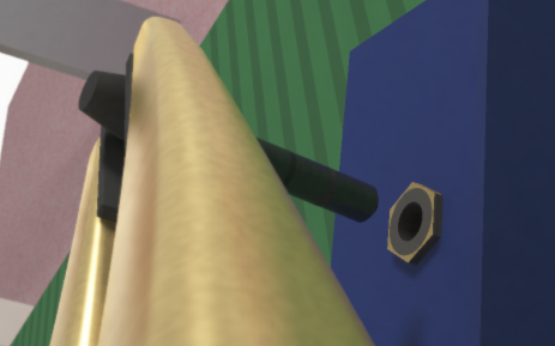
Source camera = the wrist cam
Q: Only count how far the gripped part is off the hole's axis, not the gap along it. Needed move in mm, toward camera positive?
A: -4.2 mm
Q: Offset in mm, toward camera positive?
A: 4.2 mm
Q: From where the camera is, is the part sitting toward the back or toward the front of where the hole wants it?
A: front
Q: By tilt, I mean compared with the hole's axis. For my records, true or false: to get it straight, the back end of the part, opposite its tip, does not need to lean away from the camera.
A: False
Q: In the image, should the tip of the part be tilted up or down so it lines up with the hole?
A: up
